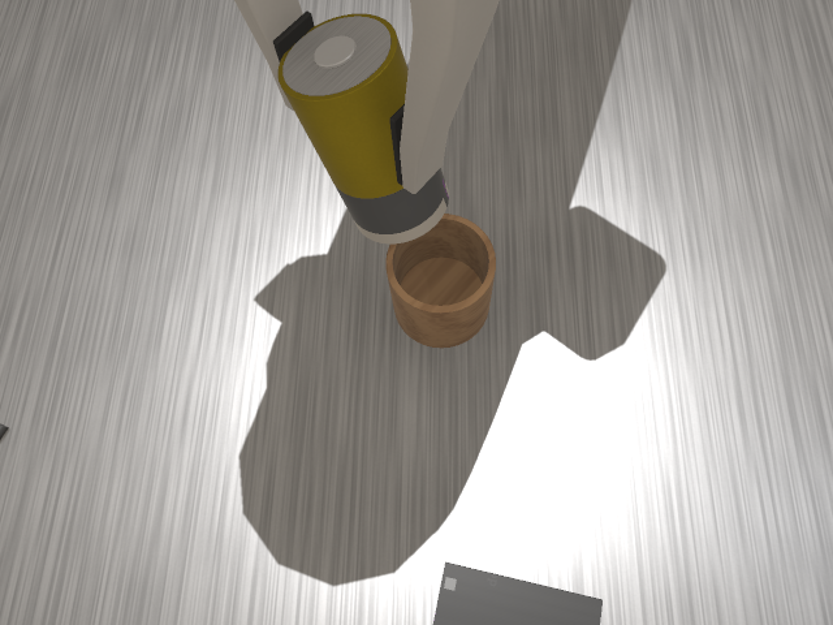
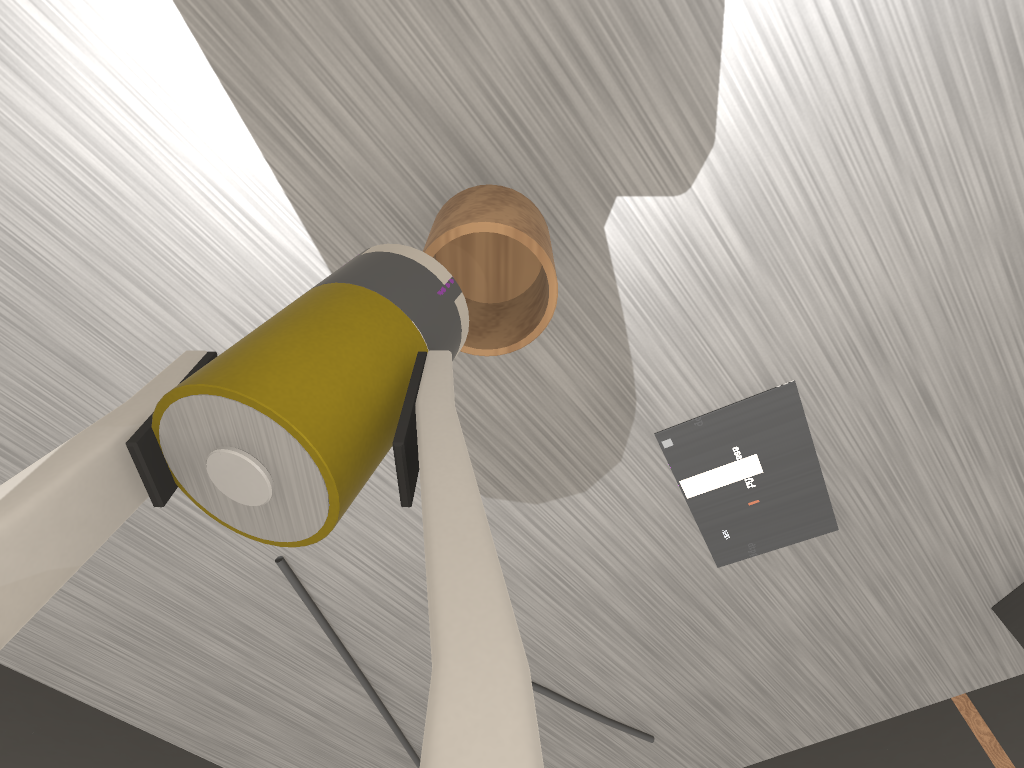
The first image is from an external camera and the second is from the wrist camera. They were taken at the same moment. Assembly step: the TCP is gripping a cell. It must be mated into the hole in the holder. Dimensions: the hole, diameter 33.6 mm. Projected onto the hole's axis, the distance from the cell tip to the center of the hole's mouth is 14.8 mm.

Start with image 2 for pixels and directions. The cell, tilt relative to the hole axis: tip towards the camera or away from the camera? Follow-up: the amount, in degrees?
Towards, 5°
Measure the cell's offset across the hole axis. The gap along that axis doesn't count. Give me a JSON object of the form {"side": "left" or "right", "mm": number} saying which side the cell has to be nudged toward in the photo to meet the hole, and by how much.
{"side": "right", "mm": 18.9}
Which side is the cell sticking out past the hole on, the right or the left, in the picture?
left
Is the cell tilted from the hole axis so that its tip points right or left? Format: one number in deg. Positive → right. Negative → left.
15
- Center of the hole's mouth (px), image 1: (440, 261)
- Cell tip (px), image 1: (401, 204)
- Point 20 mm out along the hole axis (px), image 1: (440, 233)
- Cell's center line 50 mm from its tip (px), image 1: (350, 87)
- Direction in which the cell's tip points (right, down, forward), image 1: [0.26, 0.50, 0.83]
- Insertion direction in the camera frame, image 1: [0.04, 0.37, 0.93]
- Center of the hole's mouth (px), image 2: (485, 294)
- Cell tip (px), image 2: (405, 309)
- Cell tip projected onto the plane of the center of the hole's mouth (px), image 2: (413, 285)
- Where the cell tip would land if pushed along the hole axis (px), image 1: (403, 226)
